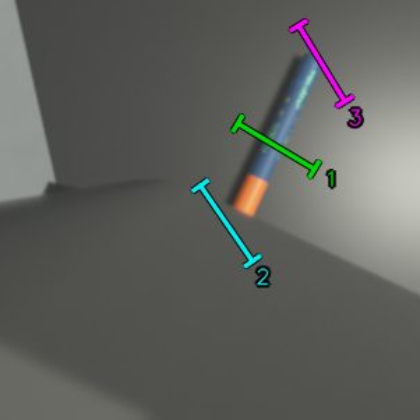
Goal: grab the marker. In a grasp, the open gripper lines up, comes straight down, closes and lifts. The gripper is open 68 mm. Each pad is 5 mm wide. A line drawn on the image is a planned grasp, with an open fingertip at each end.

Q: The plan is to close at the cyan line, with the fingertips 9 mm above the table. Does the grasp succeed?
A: No
